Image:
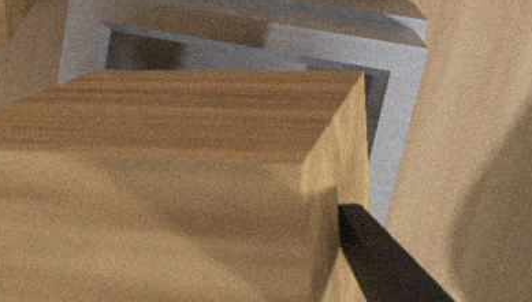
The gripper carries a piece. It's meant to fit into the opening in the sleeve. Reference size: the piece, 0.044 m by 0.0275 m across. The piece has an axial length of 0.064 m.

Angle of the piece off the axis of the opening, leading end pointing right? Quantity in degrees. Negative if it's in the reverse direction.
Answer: 13
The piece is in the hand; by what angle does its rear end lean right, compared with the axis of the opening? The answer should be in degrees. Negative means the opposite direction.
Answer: -13
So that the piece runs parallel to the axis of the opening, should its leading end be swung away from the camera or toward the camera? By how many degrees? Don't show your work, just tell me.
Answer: toward, 12°
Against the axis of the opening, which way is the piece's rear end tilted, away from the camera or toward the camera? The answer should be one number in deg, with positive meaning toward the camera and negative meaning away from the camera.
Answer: 12
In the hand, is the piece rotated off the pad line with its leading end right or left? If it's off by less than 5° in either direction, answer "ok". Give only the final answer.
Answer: right
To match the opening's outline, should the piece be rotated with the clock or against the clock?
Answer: with
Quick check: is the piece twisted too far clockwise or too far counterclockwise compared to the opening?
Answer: counterclockwise
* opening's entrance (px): (224, 132)
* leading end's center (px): (226, 153)
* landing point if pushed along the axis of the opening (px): (224, 132)
